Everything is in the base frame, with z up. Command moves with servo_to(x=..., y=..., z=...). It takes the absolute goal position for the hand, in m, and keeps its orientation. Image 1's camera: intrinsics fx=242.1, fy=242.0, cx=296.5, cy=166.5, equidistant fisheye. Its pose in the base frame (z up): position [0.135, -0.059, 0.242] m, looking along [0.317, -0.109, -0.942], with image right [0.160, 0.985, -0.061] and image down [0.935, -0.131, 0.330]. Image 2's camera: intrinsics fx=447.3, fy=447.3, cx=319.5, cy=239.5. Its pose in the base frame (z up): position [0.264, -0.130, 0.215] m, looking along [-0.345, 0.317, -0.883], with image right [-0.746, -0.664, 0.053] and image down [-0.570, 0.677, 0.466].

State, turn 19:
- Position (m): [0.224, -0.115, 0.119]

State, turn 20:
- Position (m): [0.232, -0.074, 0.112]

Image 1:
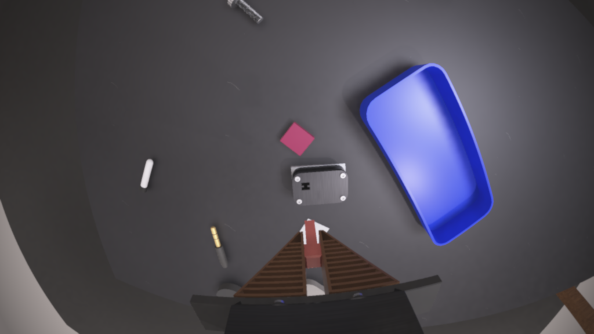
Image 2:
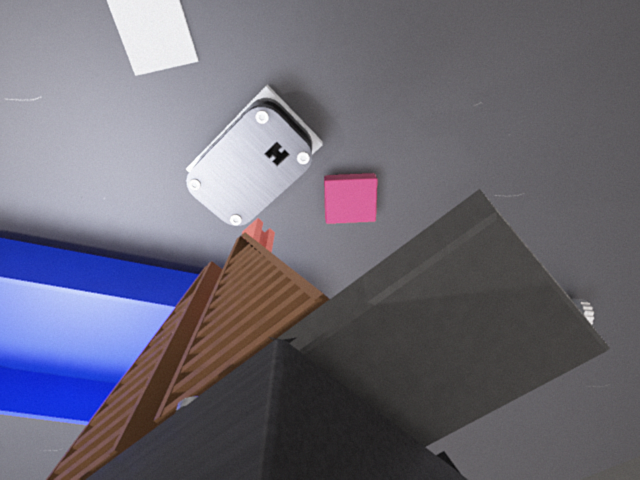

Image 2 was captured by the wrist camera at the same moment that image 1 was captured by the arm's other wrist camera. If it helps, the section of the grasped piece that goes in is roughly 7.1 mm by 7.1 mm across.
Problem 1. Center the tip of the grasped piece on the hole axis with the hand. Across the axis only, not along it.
servo_to(x=0.232, y=-0.074, z=0.112)

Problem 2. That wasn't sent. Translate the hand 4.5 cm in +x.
servo_to(x=0.277, y=-0.074, z=0.112)
